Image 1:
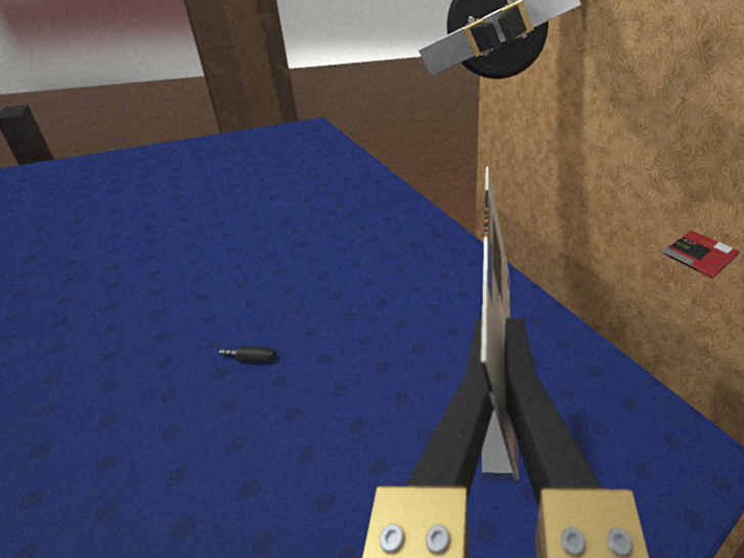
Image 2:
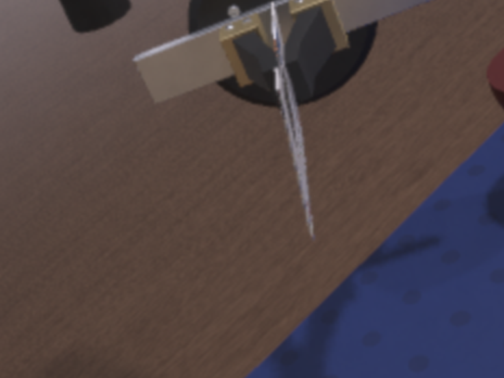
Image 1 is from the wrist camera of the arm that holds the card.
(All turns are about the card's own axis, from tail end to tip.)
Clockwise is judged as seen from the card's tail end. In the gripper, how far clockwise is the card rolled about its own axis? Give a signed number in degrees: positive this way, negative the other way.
-9
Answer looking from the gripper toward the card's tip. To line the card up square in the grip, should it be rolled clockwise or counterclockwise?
Clockwise
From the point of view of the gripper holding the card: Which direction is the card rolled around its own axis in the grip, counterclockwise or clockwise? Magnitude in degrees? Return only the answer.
Counterclockwise, 9°
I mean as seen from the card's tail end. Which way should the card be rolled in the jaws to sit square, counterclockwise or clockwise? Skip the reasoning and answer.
Clockwise
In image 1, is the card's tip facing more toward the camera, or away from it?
Away
